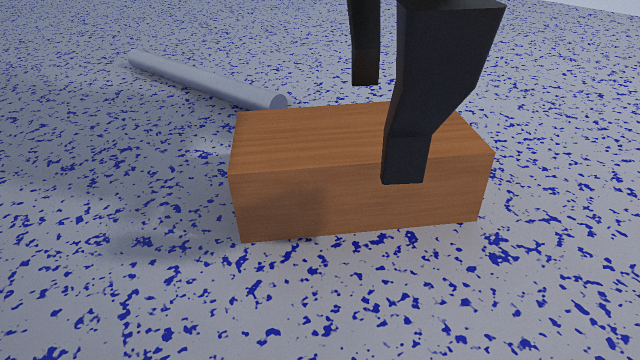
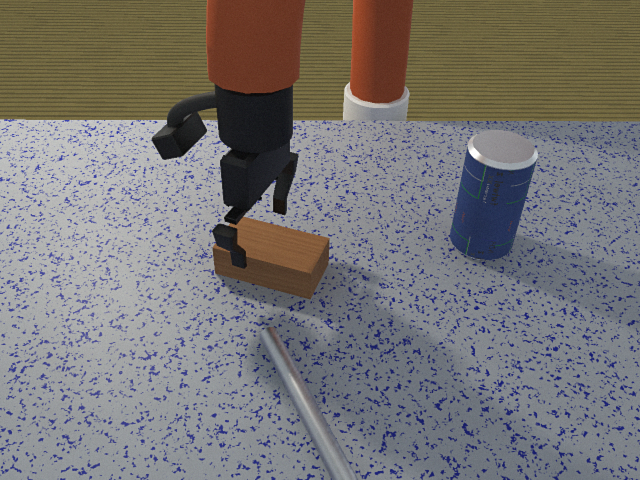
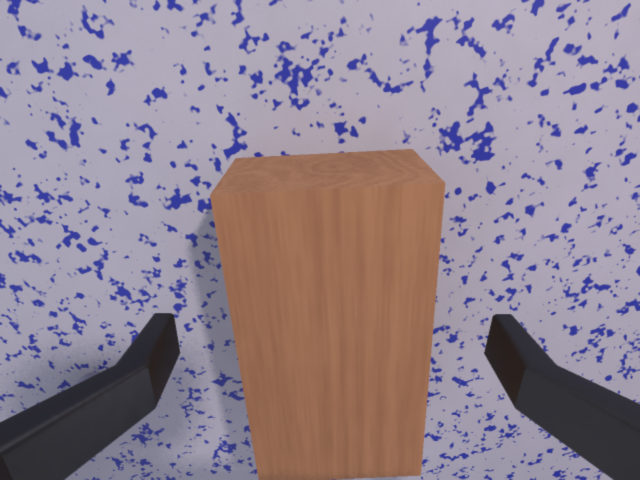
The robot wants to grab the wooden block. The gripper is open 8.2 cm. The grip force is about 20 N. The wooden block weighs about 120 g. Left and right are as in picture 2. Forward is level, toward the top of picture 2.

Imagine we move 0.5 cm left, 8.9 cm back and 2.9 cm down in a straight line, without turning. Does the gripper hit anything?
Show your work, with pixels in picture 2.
Path of the gripper's tip: (260, 237) to (249, 324)
Height above the table: 3.8 cm to 0.9 cm
After 1.5 cm, a finger hits the wooden block at (282, 226).
Answer: Yes
